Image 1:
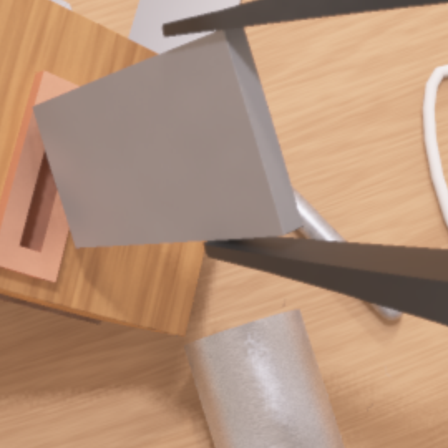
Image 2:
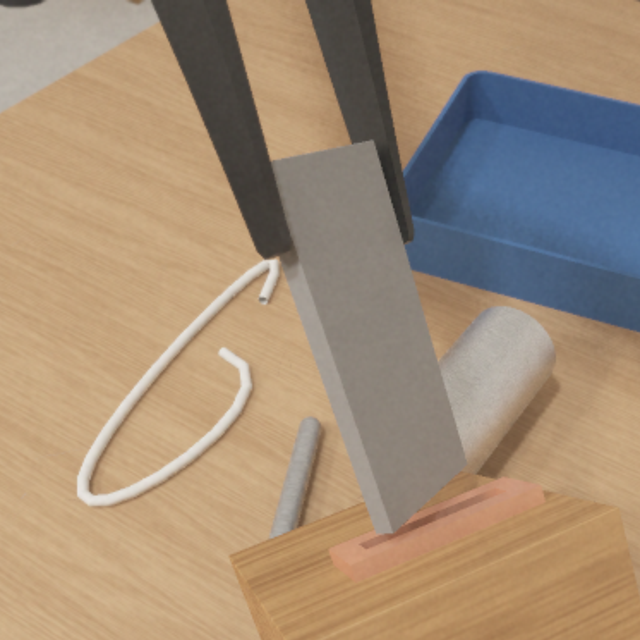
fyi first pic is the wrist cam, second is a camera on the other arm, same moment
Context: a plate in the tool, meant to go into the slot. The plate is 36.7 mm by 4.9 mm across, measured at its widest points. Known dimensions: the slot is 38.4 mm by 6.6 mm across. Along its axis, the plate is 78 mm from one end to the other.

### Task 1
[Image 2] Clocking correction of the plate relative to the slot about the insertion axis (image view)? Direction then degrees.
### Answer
CW 34 deg
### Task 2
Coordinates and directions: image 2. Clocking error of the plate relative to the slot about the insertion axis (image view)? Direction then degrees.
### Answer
CCW 34 deg
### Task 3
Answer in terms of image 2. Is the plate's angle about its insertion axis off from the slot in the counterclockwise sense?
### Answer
Yes.
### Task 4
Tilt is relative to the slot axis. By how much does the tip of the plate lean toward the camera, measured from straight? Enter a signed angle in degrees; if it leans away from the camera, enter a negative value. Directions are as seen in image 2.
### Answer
-6°
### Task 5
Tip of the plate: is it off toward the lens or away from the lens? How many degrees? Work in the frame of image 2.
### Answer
Away from the lens, 6°
